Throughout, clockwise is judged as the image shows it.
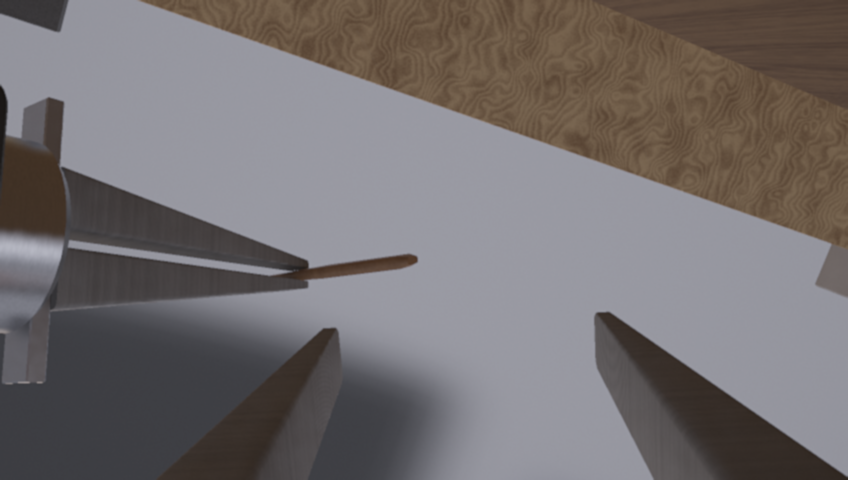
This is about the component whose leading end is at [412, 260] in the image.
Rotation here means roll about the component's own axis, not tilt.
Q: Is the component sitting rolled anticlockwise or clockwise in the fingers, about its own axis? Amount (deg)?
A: anticlockwise, 16 degrees
